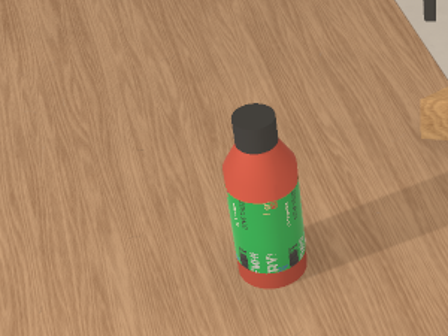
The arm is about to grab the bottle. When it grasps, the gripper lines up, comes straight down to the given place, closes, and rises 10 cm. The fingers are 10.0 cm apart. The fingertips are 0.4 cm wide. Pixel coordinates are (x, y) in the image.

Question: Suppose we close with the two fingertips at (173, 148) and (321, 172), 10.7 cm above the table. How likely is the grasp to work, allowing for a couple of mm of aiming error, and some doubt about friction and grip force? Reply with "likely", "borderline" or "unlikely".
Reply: unlikely
